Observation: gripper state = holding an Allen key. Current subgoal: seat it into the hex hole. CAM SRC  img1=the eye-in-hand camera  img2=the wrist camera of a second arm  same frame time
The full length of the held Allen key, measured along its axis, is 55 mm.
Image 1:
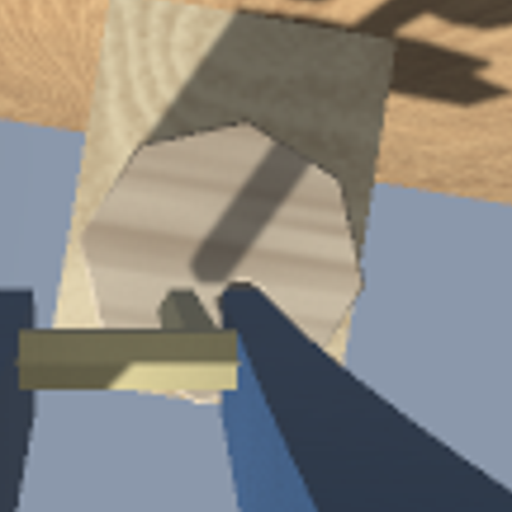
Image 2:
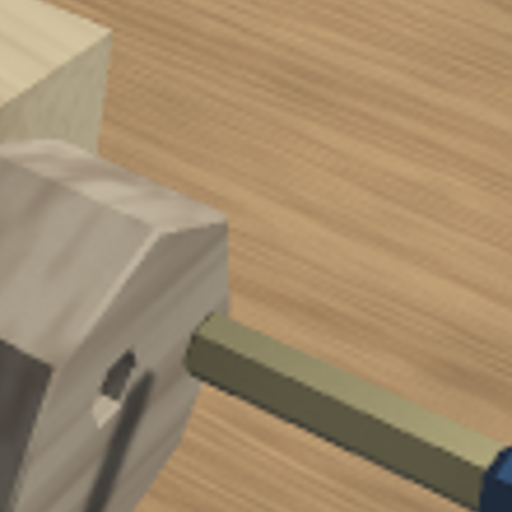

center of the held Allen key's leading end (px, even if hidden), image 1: (181, 310)
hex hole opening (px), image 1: (242, 303)
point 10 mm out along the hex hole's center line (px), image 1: (248, 309)
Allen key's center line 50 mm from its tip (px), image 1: (201, 356)
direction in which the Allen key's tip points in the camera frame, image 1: [0.00, 0.02, 1.00]
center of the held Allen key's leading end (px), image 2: (199, 342)
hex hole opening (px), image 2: (115, 387)
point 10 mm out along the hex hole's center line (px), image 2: (209, 435)
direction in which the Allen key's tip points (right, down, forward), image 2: [-0.83, -0.45, 0.34]
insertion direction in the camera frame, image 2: [-0.83, -0.46, 0.32]
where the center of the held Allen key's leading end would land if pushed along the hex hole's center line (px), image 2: (165, 326)
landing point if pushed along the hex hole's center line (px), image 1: (180, 307)
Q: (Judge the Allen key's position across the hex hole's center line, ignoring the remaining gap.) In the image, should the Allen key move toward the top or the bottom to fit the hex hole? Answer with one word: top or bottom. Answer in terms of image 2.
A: bottom
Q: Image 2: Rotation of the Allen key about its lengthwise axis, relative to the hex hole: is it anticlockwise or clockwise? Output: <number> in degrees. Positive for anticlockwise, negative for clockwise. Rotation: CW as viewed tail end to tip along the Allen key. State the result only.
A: 10
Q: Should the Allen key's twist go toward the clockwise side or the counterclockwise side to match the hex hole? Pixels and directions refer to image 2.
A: clockwise
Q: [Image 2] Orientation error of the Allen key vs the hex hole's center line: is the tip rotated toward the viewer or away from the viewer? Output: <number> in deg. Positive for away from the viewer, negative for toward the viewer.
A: 1
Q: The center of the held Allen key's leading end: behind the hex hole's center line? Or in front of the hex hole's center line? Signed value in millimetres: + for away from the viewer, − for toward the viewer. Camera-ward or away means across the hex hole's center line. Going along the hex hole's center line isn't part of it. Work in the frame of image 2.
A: 5.1
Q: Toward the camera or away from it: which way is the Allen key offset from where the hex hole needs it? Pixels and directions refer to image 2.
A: Away
